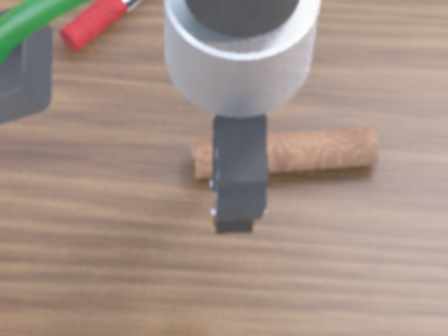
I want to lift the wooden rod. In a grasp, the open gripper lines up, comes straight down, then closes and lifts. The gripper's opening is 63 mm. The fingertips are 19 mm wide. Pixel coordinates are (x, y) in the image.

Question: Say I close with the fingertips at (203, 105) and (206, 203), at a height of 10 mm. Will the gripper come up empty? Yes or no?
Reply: No
